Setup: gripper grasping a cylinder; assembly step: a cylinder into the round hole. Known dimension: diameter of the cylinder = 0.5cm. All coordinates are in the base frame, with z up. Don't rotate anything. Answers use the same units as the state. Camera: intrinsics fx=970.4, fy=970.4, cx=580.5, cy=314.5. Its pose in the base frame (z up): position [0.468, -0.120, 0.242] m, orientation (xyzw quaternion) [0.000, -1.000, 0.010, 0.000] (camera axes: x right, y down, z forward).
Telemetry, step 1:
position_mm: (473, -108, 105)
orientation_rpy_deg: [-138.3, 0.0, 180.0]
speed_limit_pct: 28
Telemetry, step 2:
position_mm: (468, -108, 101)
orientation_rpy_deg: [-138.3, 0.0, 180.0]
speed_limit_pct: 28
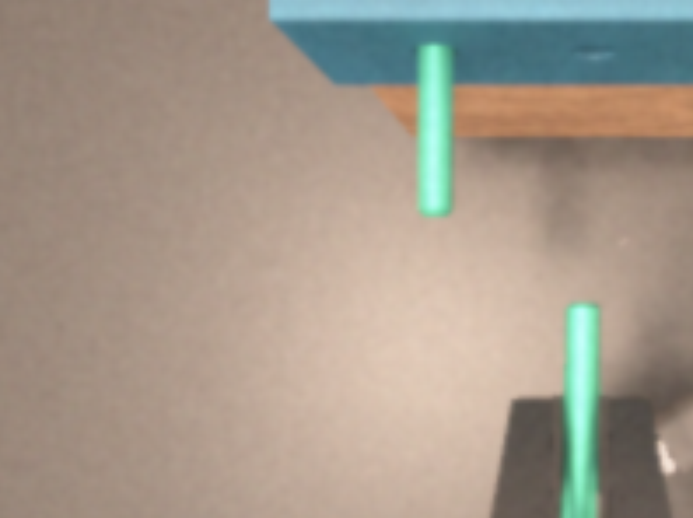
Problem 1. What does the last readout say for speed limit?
28%
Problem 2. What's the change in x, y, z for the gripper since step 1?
(-5, 0, -4)
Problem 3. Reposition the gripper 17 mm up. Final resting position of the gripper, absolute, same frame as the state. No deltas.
(468, -108, 118)
